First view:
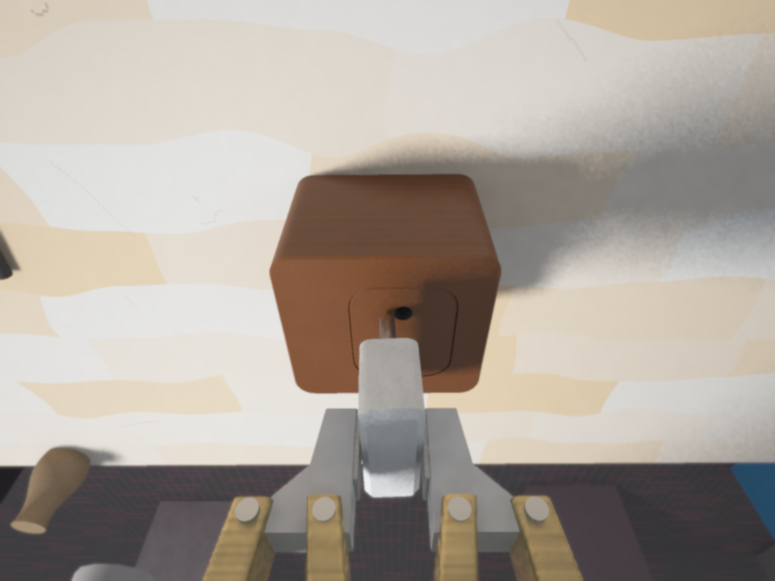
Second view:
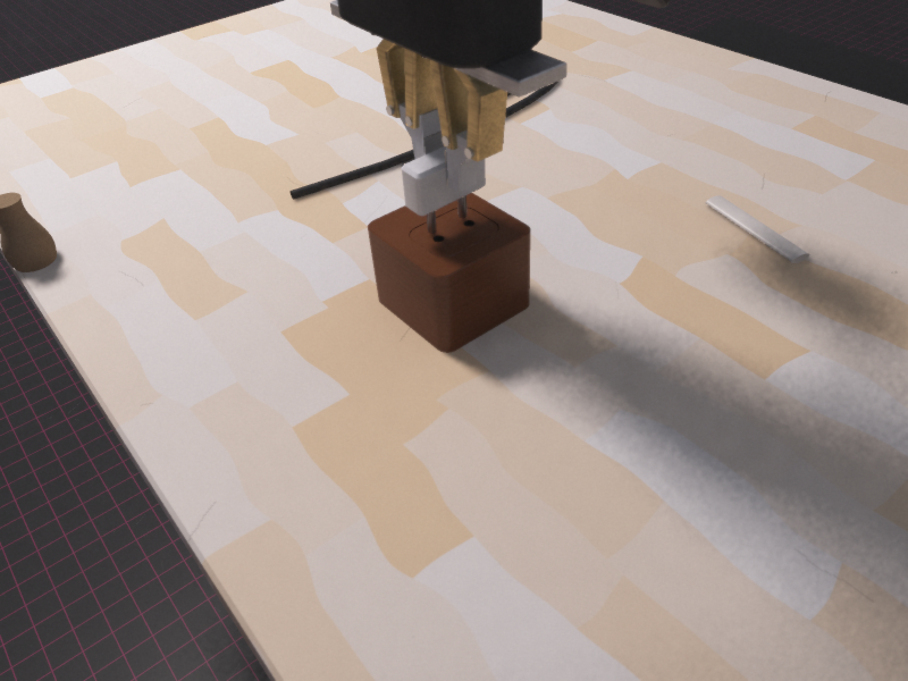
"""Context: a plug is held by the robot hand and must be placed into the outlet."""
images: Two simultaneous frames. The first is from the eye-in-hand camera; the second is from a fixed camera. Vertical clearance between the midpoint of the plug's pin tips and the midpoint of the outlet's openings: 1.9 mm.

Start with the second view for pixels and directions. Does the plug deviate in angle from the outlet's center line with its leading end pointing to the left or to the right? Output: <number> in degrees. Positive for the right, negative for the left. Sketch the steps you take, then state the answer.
Leading end at [447, 224]
30 mm back along its center line: [444, 169]
If it were straight, that would be at [443, 168]
The difference has a component of 0.5 px to the right
At about 2.18 px/mm, that's 0.5 / 2.18 = 0.2 mm
Its rear end leans asin(0.2 / 30) = 0° that way
=> 0

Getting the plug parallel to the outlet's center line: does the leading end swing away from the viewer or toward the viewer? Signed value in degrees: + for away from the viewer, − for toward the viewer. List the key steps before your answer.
Leading end at [447, 224]
30 mm back along its center line: [444, 169]
If it were straight, that would be at [443, 168]
The difference has a component of 1.0 px toward the viewer
At about 1.09 px/mm, that's 1.0 / 1.09 = 0.9 mm
Its rear end leans asin(0.9 / 30) = 2° that way, so its leading end points away from the viewer
=> -2

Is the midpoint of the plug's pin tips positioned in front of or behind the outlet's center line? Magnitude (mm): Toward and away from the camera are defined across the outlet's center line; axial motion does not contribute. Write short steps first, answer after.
The second view: leading end at [447, 224], outlet at [454, 231]
The first view: leading end at [387, 341], outlet at [402, 336]
Let g be the gap along the axis, d the offset away from the second view's camera, and s the offset to the right in the second view
s ≈ -2.9 mm
In the second view it looks 3.5 mm out along the axis: 0.83 g + 0.55 d = 3.5
In the first view it looks 1.4 mm out along the axis: 0.73 g - 0.43 d - 0.53 s = 1.4
Solving: g = 1.9 mm, d = 3.5 mm
=> 3.5 mm behind

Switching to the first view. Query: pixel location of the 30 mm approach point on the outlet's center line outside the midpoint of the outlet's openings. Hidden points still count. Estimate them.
[405, 424]

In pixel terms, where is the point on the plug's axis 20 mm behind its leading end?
[389, 398]

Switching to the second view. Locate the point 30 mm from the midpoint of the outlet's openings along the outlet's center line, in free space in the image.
[450, 175]

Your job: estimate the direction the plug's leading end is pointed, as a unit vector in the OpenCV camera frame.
[0.05, 0.73, 0.68]

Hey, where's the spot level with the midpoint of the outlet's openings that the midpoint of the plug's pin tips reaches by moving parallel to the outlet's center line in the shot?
[447, 227]

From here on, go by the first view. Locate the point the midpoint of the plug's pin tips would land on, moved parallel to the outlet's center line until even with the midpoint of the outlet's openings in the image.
[387, 336]

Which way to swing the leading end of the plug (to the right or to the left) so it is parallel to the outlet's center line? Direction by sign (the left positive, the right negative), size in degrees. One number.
-2

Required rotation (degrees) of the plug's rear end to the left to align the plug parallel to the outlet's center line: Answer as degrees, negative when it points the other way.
2
